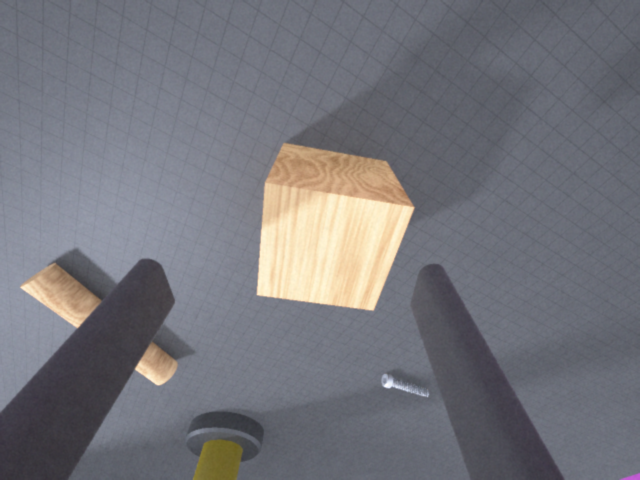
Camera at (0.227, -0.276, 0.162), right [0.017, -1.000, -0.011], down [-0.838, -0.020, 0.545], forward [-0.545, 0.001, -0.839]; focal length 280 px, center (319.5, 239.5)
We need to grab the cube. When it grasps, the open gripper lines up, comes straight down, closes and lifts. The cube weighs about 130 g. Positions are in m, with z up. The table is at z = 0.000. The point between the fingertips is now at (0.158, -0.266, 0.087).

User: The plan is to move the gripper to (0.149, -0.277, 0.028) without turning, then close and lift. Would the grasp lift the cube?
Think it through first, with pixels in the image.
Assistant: Open fingertips: (243, 224) and (402, 227)
Their height above the table: 0.028 m
Way in: clear.
The fingers overlap it by 0.032 m from their tips.
Width at the pads: 0.062 m
Once gripped, the pads press on it about 10° from head-on.
Weight: about 130 g
Center of mass: (326, 223), 0.004 m horizontally from the middle of where it's gripped
The pads can hold that.
Answer: Yes.

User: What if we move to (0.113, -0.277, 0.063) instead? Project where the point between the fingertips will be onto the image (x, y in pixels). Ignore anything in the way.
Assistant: (321, 321)

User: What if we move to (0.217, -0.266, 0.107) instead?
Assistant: (268, 118)
